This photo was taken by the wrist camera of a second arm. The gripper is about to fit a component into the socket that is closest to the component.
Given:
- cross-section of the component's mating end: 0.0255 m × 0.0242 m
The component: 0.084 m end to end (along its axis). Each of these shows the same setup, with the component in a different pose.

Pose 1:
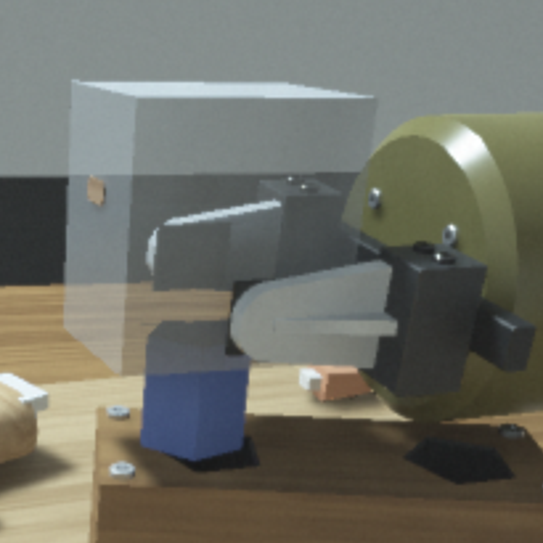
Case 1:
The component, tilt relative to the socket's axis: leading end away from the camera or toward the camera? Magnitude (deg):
toward, 5 degrees

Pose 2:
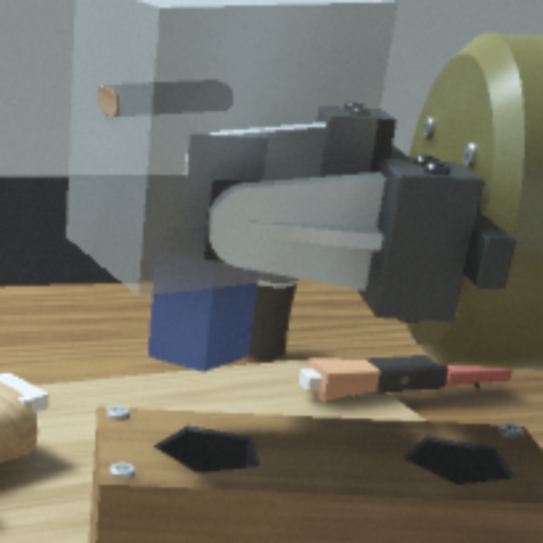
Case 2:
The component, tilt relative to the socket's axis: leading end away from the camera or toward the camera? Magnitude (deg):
away, 2 degrees

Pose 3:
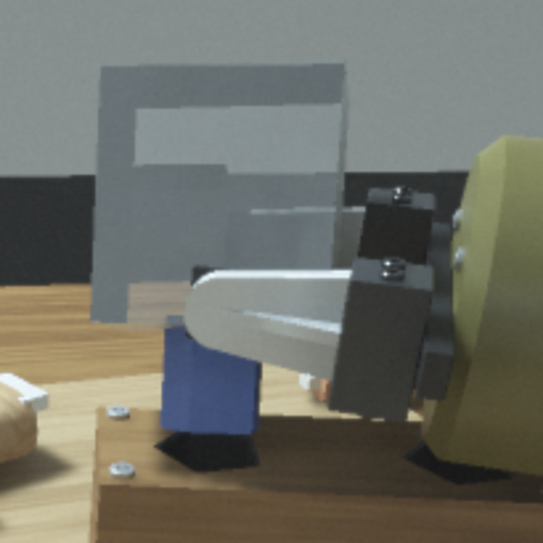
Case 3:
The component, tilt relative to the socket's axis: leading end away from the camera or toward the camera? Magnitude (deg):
toward, 22 degrees

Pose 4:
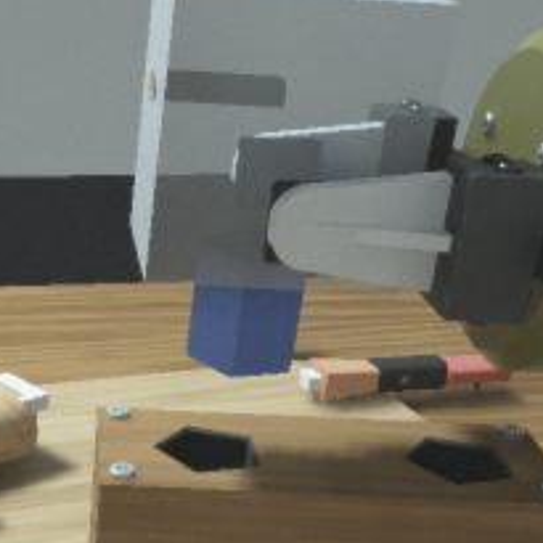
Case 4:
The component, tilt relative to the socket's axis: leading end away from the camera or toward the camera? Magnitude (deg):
away, 1 degree

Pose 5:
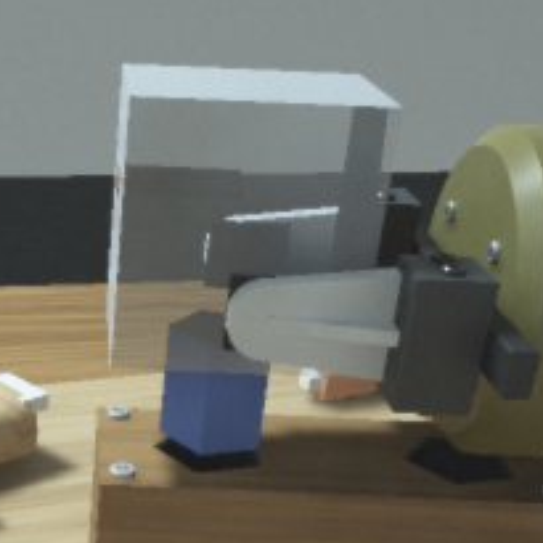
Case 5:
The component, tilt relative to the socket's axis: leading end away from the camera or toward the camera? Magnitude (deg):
0 degrees

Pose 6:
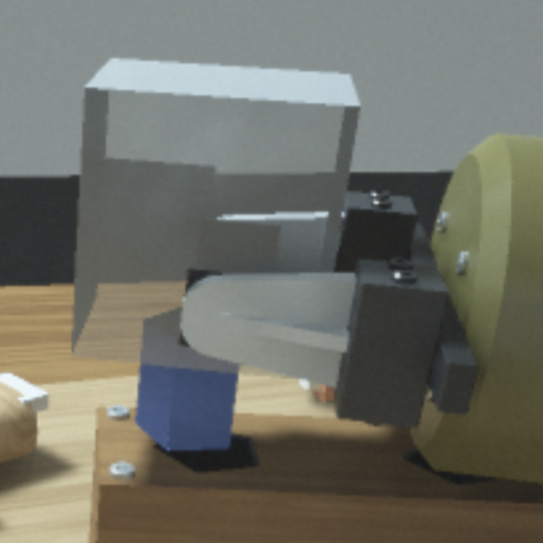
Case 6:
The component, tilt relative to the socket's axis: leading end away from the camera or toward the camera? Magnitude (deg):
0 degrees

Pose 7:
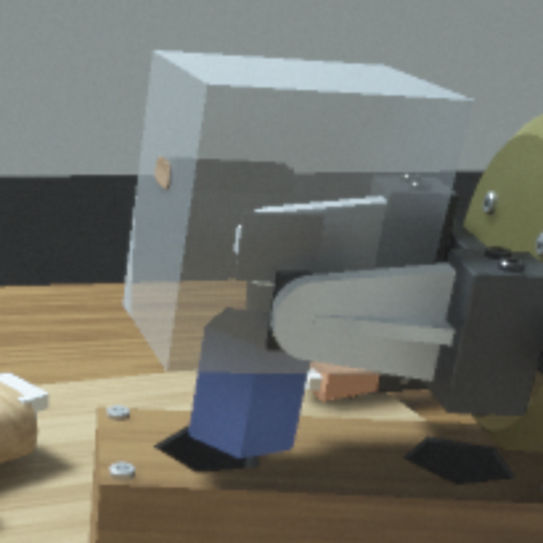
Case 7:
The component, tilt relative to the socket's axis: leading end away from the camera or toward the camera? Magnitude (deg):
toward, 1 degree

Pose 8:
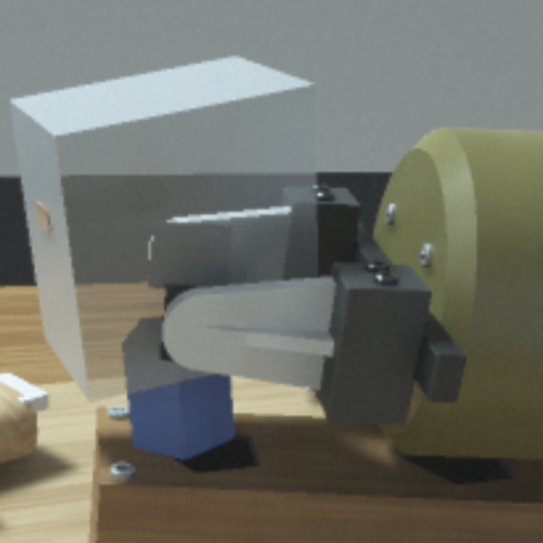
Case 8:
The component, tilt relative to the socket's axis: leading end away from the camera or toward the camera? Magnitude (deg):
away, 3 degrees
